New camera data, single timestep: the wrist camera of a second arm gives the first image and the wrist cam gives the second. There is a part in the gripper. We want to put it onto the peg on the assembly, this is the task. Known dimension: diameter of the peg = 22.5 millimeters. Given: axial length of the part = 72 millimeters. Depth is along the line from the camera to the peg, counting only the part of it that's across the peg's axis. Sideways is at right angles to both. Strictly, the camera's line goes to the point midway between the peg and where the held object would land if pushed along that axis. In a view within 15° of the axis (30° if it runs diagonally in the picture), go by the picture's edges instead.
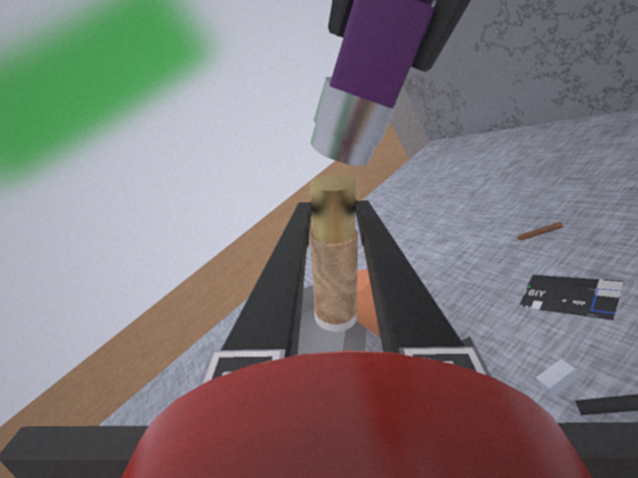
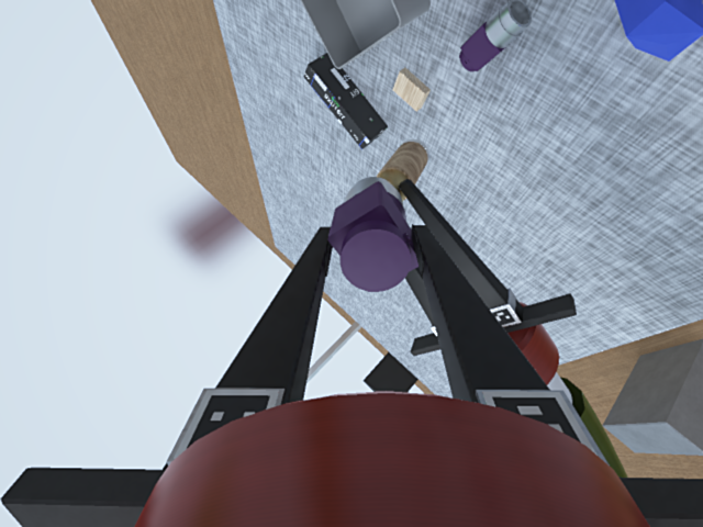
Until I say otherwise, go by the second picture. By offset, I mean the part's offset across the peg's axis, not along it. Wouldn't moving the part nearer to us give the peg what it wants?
No

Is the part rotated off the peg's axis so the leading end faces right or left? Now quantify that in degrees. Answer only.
left, 12°

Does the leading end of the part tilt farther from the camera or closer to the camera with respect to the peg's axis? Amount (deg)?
farther, 17°

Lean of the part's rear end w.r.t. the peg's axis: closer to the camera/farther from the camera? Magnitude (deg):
closer, 17°

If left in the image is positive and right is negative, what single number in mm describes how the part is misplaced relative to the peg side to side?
+4.2 mm

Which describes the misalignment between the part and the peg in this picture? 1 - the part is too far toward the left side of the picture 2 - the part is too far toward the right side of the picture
1

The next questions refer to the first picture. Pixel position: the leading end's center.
[339, 151]

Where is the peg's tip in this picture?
[332, 182]

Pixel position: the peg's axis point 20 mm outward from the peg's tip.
[331, 140]

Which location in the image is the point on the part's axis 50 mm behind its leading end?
[381, 34]

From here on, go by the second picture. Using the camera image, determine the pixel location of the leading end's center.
[372, 202]

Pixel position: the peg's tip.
[380, 203]

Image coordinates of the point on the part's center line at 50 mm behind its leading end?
[374, 238]

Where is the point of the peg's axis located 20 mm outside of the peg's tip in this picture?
[370, 219]

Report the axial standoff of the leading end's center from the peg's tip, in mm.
13.5 mm

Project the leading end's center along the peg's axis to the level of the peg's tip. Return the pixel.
[379, 193]

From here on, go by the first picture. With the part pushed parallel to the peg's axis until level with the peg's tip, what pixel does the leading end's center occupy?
[340, 177]

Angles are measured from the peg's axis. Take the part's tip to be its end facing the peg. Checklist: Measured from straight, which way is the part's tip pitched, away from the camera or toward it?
The tip is pitched 5° away from the camera.
